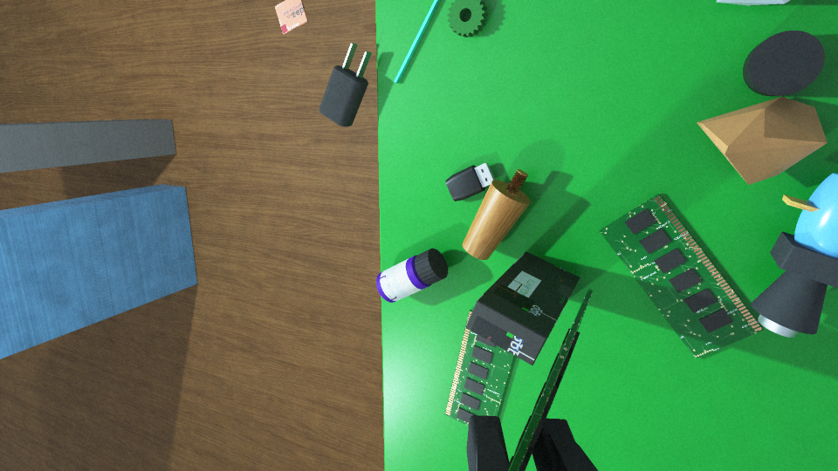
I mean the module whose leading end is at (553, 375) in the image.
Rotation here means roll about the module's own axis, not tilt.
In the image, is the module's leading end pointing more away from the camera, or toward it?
toward
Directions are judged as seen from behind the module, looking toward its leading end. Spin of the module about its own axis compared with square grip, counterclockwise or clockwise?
counterclockwise
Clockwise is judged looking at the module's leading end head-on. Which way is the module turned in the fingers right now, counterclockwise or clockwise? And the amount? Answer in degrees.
clockwise, 27.7°
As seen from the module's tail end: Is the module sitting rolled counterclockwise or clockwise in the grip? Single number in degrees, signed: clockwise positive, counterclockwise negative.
-27.7
